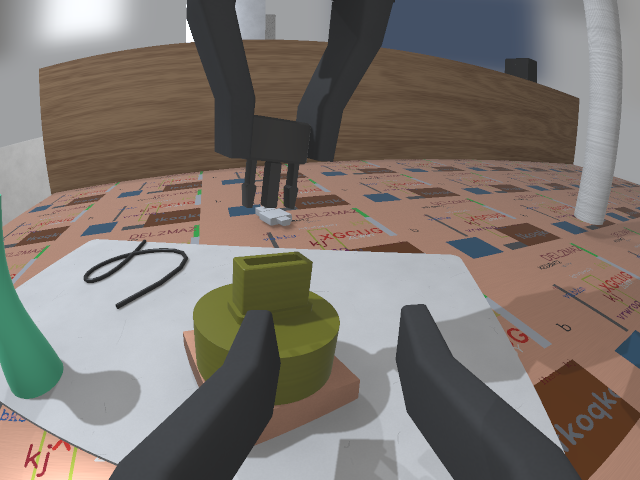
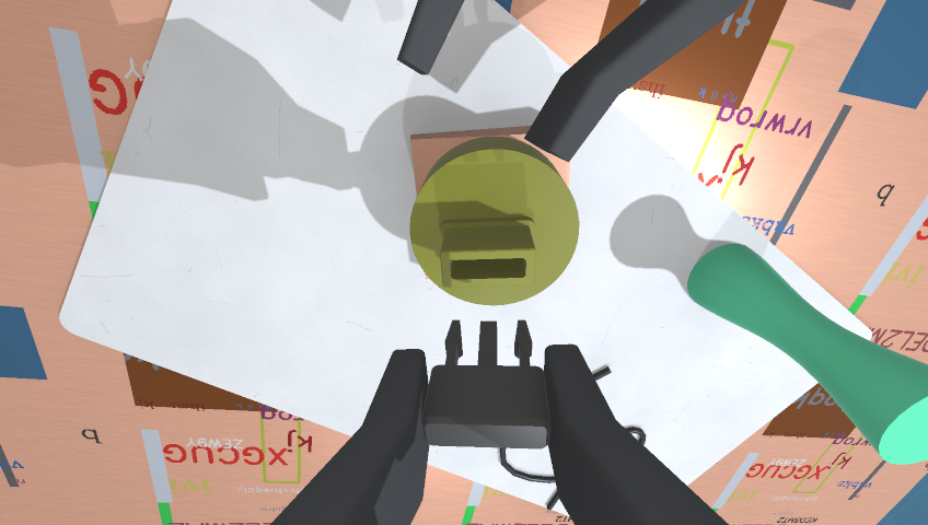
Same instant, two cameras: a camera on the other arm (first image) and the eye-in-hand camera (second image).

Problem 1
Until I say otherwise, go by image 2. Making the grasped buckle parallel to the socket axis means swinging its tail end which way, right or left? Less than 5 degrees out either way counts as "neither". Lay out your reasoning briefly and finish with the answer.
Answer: Tip at (489, 328)
30 mm back along its center line: (486, 413)
If it were straight, that would be at (490, 409)
The difference has a component of 4.9 px left
At about 4.48 px/mm, that's 4.9 / 4.48 = 1.1 mm
Its tail end leans asin(1.1 / 30) = 2° that way, so its tip points right
Answer: neither
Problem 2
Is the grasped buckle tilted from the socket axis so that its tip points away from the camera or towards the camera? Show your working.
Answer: If it were straight, the grasped buckle would be seen about 36° from end-on
It's seen about 39° from end-on
Its tail end leans 39 - 36 = 3° away from the camera, so its tip points towards the camera
Answer: Towards
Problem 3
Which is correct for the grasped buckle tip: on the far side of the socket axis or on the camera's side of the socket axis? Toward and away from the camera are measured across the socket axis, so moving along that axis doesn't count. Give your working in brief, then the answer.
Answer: Image 2: tip at (489, 328), socket at (488, 269)
Image 1: tip at (268, 206), socket at (273, 259)
Let g be the gap along the axis, d the offset away from image 2's camera, and s the offset to the right in image 2
s ≈ -0.2 mm
In image 2 it looks 17.2 mm out along the axis: 0.47 g + 0.88 d = 17.2
In image 1 it looks 21.2 mm out along the axis: 0.93 g + 0.33 d - 0.16 s = 21.2
Solving: g = 19.5 mm, d = 9.1 mm
Answer: Far side
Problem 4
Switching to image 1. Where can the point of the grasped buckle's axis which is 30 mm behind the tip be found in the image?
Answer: (276, 133)
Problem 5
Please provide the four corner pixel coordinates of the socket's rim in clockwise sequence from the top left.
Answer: (242, 259), (295, 253), (303, 259), (248, 265)
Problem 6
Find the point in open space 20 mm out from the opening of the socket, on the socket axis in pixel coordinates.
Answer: (277, 211)
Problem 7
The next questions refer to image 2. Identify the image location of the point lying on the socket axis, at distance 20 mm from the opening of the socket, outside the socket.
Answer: (488, 302)
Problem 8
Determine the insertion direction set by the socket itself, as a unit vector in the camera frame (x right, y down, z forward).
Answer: [0.04, -0.45, 0.89]
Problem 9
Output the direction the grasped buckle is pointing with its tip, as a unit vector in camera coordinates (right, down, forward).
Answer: [0.08, -0.50, 0.86]
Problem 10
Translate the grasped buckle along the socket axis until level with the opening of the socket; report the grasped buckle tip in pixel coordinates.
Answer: (488, 293)
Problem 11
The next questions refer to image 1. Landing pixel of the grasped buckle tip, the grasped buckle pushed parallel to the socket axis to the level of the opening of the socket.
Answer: (265, 251)
